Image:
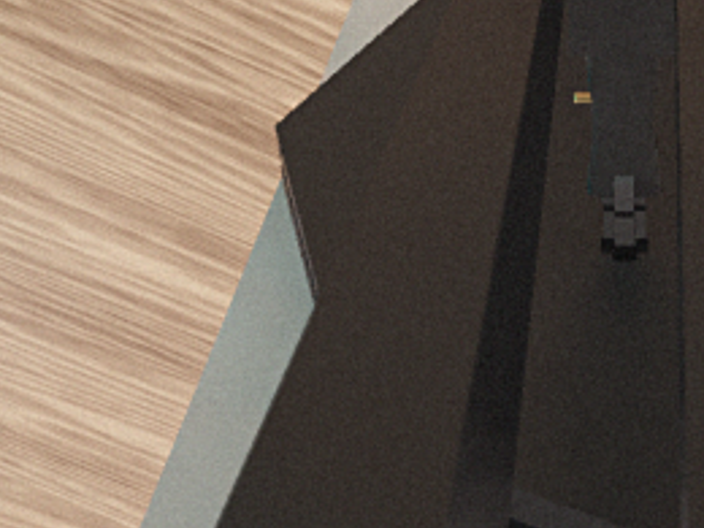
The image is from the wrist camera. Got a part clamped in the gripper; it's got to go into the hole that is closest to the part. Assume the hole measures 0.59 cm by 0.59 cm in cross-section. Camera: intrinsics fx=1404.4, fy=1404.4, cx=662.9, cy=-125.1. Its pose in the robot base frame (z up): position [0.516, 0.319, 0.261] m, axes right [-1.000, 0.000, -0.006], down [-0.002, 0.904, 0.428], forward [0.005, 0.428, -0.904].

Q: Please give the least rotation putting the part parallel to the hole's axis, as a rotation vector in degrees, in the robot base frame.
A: [0, 0, 0]
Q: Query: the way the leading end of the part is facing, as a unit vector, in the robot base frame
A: [0.00, 1.00, 0.00]
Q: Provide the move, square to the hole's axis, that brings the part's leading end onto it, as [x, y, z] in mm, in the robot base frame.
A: [0.0, 0.0, 1.3]
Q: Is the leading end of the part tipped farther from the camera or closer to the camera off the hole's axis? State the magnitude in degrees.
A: 0°
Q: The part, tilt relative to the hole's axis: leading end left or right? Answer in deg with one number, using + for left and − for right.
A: 0
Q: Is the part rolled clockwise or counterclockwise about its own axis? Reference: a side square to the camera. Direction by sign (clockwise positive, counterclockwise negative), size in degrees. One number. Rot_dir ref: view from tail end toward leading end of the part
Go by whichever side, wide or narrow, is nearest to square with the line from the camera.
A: 2
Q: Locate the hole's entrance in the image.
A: (625, 244)
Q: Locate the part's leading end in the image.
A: (625, 232)
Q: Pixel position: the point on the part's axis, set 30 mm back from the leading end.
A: (622, 25)
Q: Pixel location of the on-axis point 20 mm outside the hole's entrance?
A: (623, 110)
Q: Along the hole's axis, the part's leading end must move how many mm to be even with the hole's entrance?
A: 0.9 mm
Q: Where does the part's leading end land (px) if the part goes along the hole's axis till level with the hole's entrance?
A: (625, 237)
